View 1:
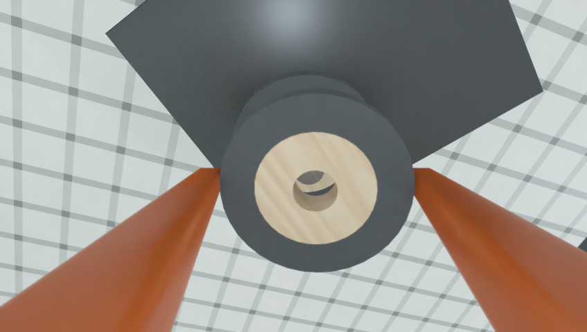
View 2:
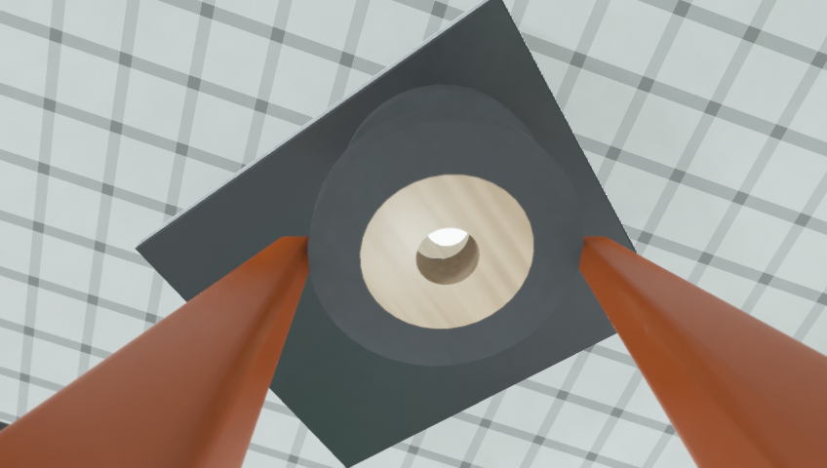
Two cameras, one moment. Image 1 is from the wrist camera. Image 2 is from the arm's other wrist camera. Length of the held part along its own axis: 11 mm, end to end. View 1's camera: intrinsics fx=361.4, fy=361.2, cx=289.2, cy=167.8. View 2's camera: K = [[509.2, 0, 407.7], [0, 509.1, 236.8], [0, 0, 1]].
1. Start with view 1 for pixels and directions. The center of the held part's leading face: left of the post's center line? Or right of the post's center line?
right
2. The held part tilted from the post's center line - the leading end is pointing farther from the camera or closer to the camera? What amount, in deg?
3 deg farther
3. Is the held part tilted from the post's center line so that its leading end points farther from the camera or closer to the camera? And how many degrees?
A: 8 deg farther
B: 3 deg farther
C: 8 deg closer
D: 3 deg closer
B
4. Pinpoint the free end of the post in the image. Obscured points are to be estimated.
(308, 171)
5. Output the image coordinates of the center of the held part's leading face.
(315, 177)
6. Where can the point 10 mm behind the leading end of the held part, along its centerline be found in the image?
(315, 190)
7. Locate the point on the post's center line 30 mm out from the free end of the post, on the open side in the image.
(315, 222)
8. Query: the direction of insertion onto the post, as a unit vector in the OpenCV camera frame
[0.00, -0.40, 0.92]
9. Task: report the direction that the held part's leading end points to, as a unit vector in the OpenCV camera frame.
[0.08, -0.35, 0.93]
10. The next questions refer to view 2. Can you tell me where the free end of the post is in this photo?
(447, 225)
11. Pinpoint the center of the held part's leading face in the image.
(440, 233)
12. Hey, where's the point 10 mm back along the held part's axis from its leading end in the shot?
(447, 255)
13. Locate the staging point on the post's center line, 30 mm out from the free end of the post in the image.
(459, 294)
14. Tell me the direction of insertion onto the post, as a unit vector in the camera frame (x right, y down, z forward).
[0.00, -0.40, 0.92]
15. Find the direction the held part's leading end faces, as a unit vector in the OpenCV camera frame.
[-0.08, -0.44, 0.89]
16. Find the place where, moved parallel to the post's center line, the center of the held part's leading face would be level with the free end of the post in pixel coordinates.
(439, 225)
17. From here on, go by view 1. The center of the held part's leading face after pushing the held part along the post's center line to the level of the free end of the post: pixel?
(314, 171)
